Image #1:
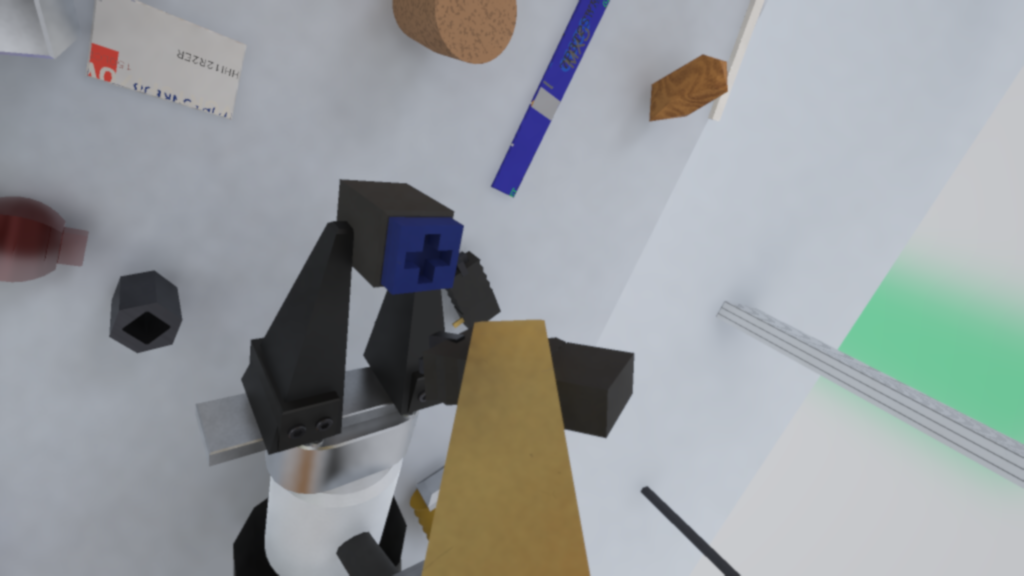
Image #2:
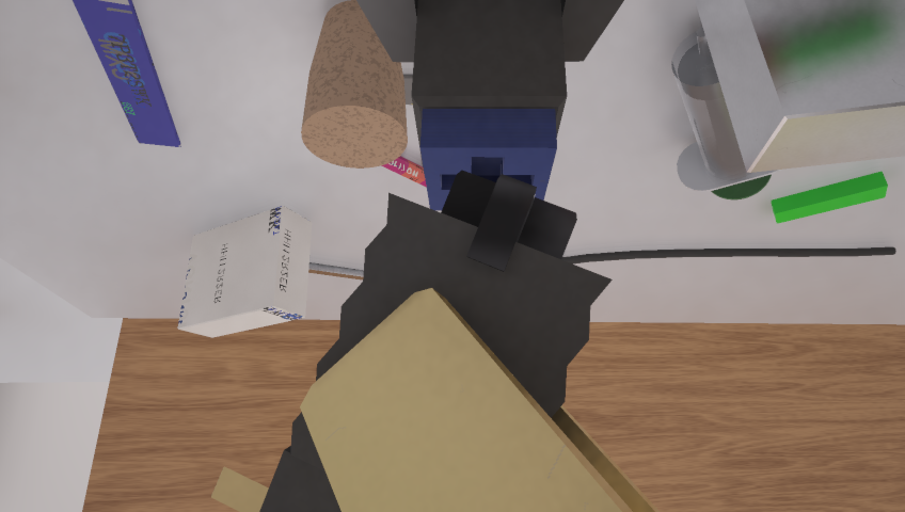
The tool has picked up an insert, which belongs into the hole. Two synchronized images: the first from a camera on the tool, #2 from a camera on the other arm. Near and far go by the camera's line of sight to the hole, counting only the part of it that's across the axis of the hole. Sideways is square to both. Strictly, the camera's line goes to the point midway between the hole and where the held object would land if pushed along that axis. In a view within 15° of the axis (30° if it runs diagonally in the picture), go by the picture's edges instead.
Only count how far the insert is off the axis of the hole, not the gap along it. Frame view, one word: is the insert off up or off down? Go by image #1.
down
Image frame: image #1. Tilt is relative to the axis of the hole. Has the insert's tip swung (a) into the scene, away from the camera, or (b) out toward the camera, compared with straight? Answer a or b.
b
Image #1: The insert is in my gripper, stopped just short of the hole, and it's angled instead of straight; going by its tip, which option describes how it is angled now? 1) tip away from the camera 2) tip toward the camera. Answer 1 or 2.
2
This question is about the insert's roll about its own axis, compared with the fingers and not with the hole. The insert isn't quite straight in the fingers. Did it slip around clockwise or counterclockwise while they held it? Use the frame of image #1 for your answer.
It slipped around clockwise, 21 degrees.
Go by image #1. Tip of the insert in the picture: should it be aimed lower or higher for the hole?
higher
